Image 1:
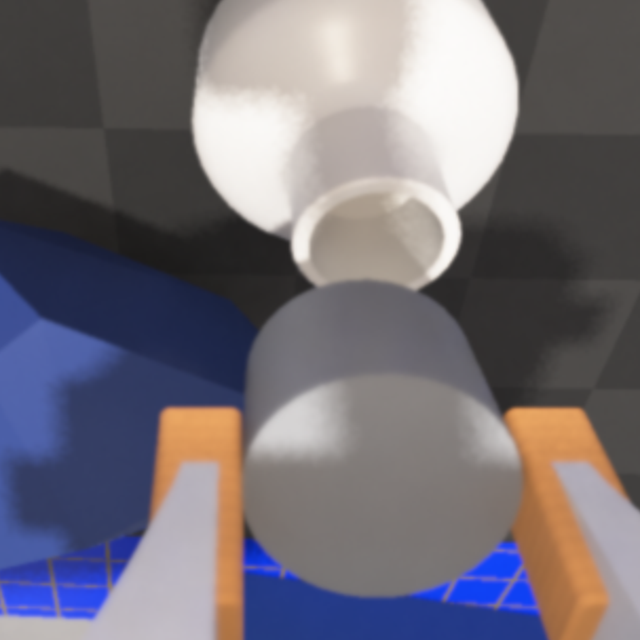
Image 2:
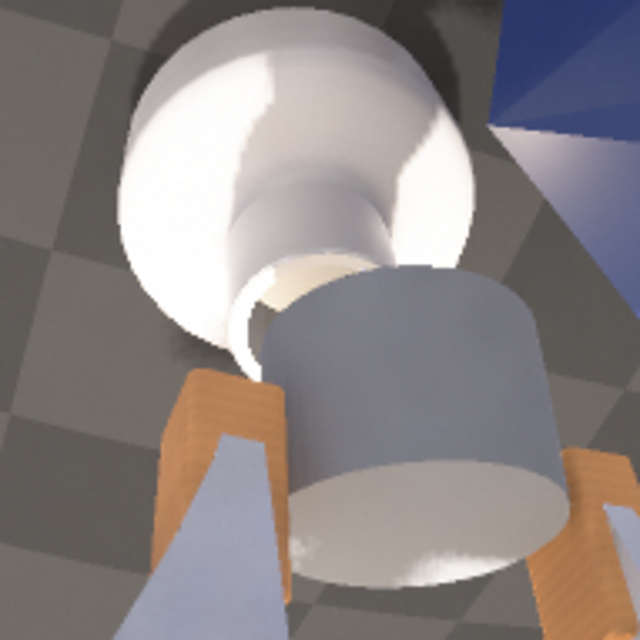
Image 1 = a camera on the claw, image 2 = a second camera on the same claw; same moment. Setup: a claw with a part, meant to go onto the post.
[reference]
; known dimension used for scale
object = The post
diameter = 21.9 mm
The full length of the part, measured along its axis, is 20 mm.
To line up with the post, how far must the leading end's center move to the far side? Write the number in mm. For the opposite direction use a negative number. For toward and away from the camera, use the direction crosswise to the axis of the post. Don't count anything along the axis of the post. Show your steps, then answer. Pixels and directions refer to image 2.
Image 2: leading end at (399, 351), post at (322, 330)
Image 1: leading end at (358, 378), post at (376, 245)
Let g be the gap along the axis, d the offset away from image 2's camera, and s the offset to the right in image 2
s ≈ 7.5 mm
In image 2 it looks 3.7 mm out along the axis: 0.6 g + 0.8 d - 0.05 s = 3.7
In image 1 it looks 15.9 mm out along the axis: 0.69 g - 0.69 d + 0.23 s = 15.9
Solving: g = 14.6 mm, d = -5.9 mm
Answer: 5.9

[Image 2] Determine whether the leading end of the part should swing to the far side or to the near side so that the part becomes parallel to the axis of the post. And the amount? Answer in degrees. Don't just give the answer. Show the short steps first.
If it were straight, the part would be seen about 39° from end-on
It's seen about 56° from end-on
Its rear end leans 56 - 39 = 17° to the far side, so its leading end points to the near side
Answer: far side, 17 degrees

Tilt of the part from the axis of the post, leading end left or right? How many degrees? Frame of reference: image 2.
right, 8 degrees
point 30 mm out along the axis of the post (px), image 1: (415, 445)
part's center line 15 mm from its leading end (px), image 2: (410, 485)
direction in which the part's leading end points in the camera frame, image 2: [0.02, -0.69, 0.72]
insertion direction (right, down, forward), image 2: [-0.05, -0.44, 0.90]
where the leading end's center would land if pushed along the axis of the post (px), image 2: (375, 273)
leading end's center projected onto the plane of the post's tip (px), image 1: (346, 293)

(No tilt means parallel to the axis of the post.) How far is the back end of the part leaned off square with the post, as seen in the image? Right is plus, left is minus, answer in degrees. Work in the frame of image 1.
2°
